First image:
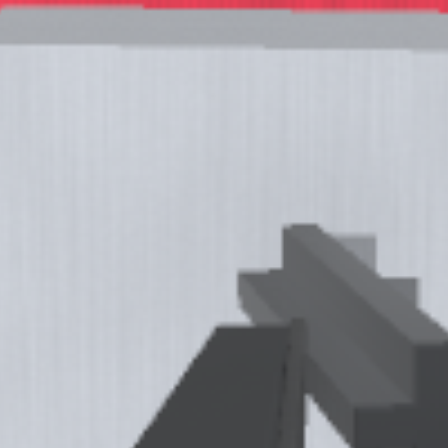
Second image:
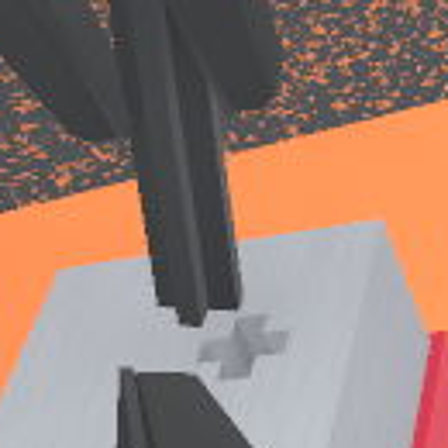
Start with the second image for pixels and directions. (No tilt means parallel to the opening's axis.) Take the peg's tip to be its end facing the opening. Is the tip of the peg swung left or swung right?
It's swung left.
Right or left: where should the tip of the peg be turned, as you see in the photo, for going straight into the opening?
right
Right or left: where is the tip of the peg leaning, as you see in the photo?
left
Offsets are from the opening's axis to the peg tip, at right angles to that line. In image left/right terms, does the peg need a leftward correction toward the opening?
No
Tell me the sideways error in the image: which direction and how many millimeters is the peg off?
Left, 2.6 mm
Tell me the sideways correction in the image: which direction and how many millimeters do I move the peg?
Right, 2.6 mm
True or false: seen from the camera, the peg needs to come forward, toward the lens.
True
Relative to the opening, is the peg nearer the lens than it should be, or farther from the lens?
Farther
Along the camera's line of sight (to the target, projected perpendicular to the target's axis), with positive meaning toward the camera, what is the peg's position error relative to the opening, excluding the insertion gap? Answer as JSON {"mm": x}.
{"mm": -5.1}
